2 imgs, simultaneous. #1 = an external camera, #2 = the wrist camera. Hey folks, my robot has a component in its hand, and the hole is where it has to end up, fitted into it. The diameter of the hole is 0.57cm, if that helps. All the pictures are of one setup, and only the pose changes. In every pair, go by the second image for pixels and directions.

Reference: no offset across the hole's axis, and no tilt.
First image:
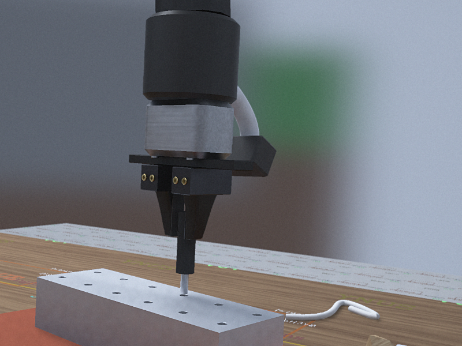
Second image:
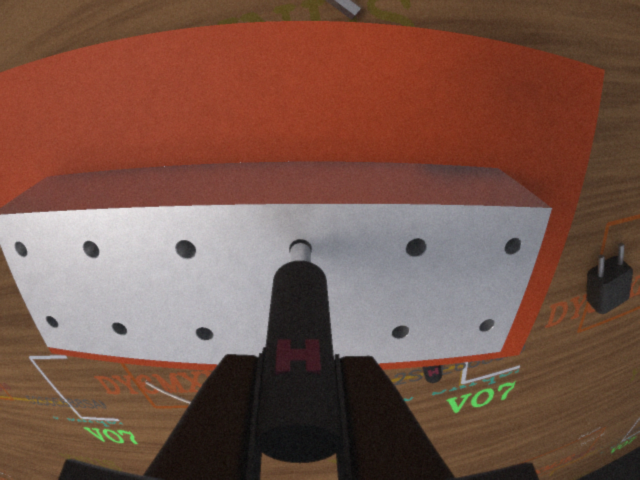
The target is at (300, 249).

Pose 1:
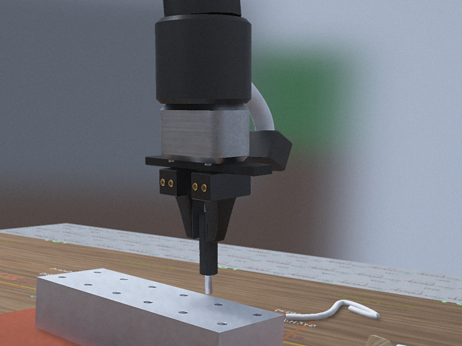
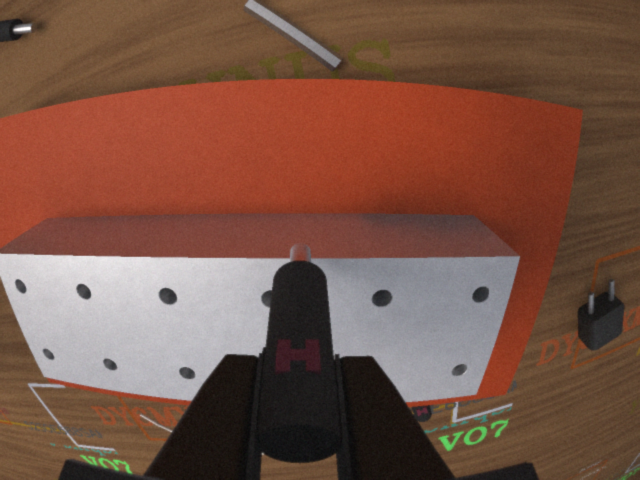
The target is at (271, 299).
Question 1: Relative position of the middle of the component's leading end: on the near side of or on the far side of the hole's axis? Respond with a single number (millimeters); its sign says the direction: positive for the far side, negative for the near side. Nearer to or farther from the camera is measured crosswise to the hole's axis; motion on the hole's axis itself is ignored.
-16.4

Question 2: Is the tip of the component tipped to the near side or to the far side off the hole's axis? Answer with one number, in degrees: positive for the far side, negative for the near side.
-5
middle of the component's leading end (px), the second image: (300, 251)
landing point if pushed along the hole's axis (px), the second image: (300, 250)
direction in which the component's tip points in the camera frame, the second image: [-0.04, -0.48, 0.87]
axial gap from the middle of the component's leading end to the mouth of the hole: 0.8 mm

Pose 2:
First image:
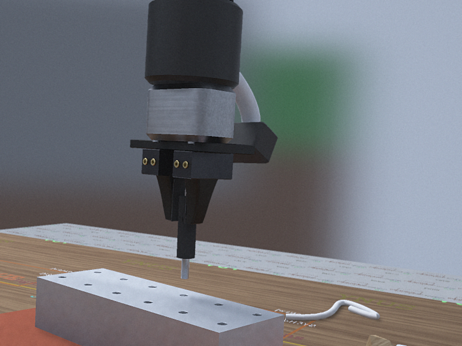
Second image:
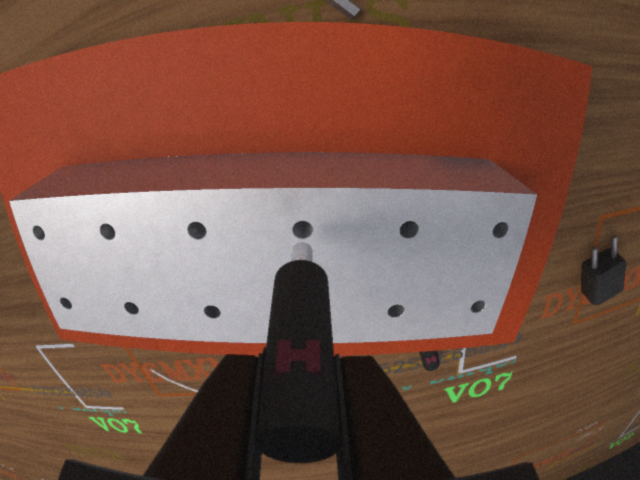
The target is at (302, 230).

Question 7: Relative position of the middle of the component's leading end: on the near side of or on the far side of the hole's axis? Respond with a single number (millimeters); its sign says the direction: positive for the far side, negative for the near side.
-0.1

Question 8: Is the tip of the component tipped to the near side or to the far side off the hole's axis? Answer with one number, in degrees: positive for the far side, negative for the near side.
0
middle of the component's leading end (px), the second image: (302, 250)
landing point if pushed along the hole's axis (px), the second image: (302, 229)
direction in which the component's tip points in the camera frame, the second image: [-0.03, -0.49, 0.87]
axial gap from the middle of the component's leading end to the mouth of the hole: 11.4 mm
